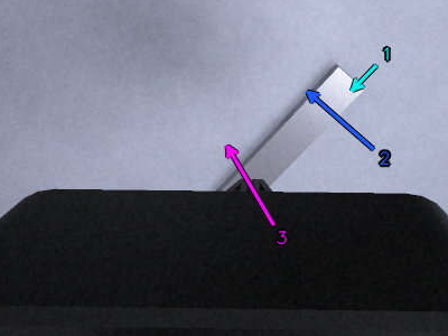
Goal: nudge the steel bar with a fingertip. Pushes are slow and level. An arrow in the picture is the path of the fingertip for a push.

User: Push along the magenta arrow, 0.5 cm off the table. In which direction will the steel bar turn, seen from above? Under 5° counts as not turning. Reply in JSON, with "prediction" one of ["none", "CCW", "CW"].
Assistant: {"prediction": "CW"}
